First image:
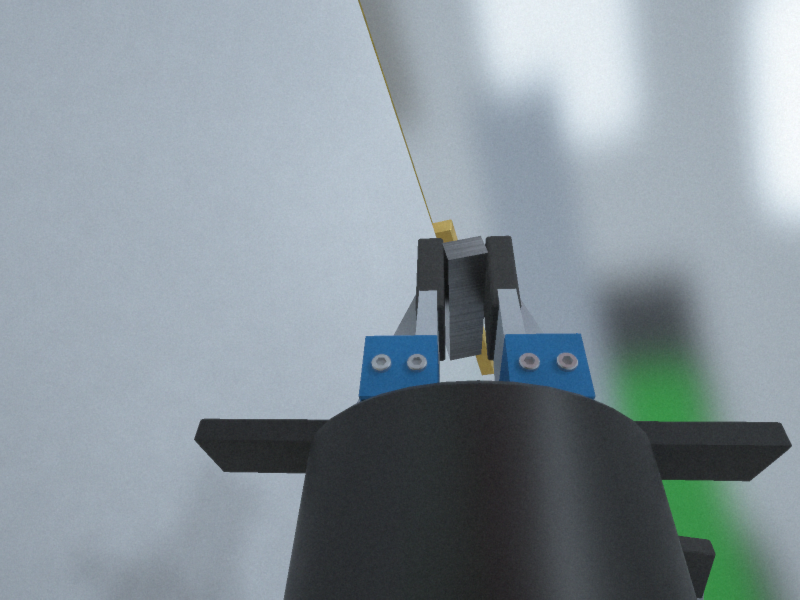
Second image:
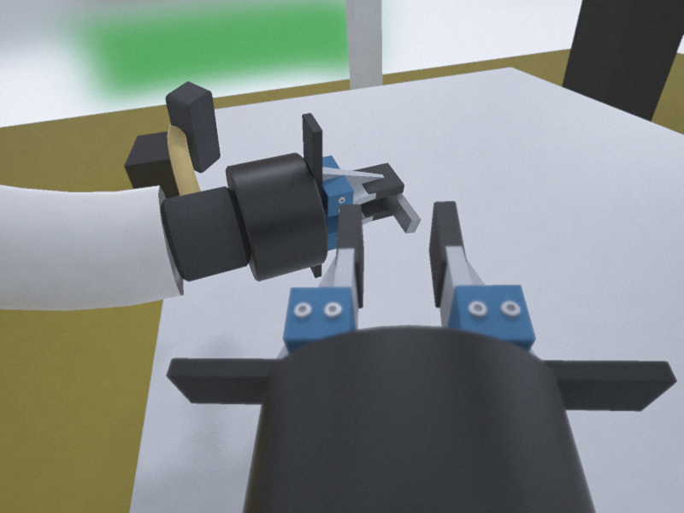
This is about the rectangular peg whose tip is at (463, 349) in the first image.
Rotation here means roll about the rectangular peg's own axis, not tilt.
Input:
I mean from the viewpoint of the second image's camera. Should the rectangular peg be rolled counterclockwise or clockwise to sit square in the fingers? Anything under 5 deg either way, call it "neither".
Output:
counterclockwise
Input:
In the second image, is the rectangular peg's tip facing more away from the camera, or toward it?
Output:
toward
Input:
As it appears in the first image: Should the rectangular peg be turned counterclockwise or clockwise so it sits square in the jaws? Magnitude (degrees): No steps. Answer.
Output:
clockwise, 13 deg
